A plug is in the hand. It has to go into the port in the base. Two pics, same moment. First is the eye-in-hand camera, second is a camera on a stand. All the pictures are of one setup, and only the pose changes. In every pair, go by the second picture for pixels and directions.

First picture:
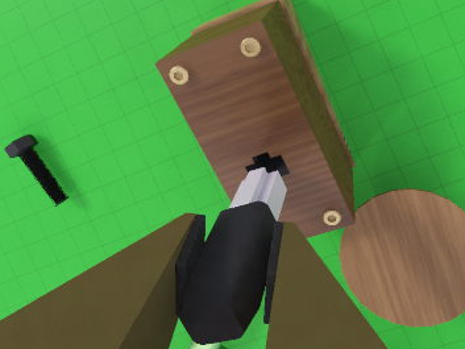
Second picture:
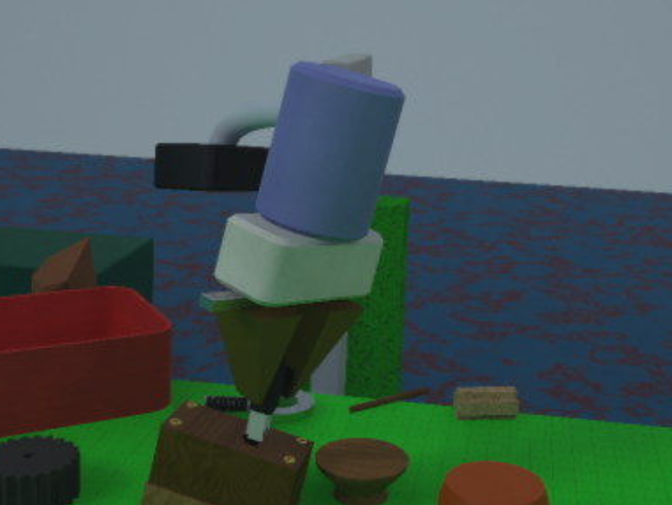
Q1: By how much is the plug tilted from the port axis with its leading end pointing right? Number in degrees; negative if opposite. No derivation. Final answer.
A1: 2
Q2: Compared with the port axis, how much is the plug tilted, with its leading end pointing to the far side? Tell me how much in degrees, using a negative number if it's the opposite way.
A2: 3
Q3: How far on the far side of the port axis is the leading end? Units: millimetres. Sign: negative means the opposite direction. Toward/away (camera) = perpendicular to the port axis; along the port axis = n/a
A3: -1.4
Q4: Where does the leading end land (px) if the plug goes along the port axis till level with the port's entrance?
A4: [256, 441]

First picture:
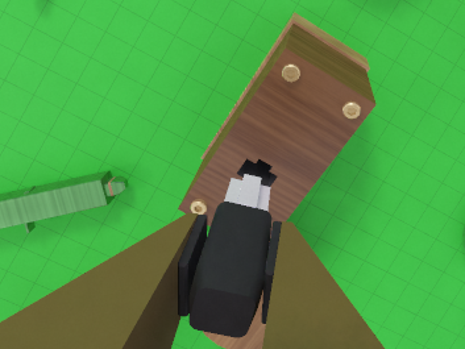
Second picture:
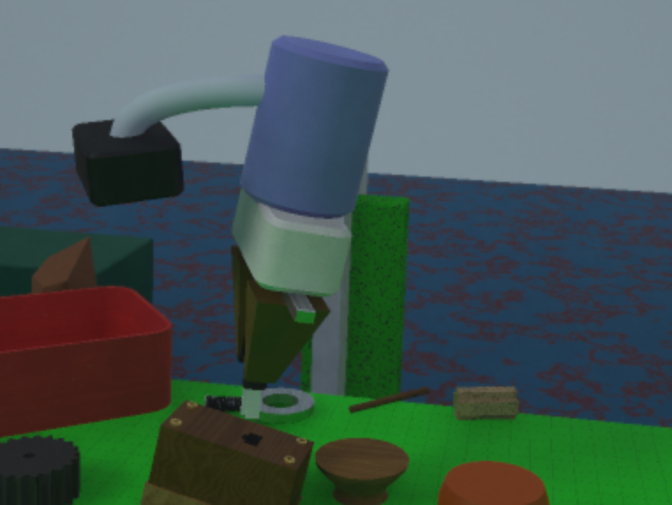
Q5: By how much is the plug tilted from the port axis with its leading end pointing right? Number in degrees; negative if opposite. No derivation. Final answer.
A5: 8
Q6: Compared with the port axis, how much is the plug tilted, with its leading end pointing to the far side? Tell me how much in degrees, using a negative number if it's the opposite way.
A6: -1
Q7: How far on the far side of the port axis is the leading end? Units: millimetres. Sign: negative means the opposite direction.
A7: -1.6
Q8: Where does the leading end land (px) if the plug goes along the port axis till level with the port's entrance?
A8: [245, 439]

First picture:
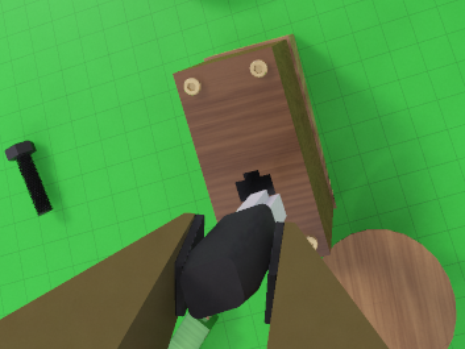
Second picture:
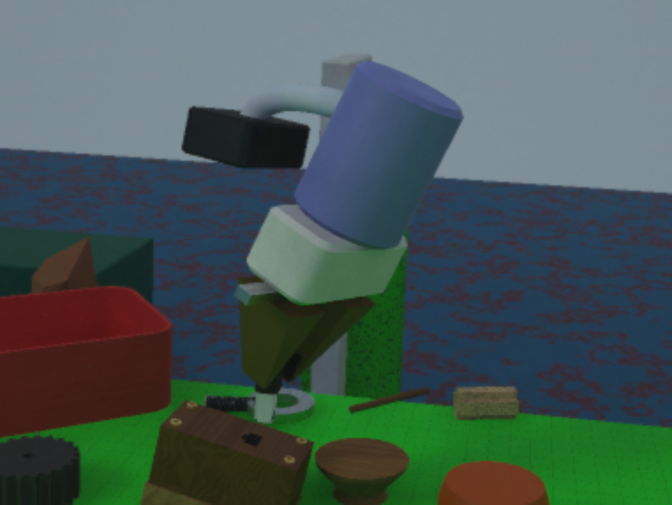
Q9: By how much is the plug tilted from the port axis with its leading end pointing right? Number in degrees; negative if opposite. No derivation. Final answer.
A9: 9
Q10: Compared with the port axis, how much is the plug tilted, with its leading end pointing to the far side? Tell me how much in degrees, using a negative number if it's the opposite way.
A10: -2
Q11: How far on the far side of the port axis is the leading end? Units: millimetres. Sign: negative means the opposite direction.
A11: 3.9
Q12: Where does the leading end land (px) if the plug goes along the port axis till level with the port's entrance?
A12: [261, 437]

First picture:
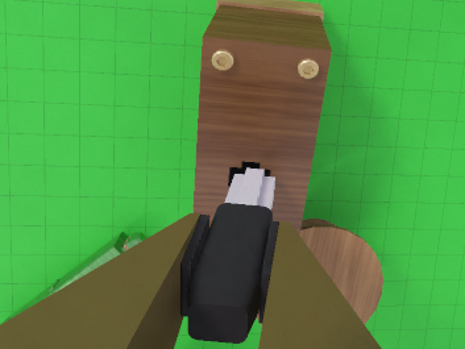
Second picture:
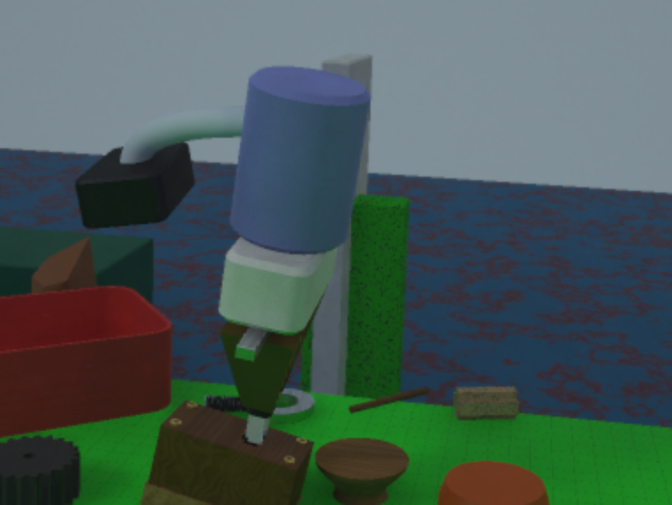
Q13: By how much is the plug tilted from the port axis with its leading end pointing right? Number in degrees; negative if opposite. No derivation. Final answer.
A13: 4
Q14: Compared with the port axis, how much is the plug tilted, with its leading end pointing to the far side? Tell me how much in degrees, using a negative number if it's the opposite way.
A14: 6
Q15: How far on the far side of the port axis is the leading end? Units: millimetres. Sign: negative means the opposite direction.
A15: 1.4
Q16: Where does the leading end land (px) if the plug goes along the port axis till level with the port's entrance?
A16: [257, 439]
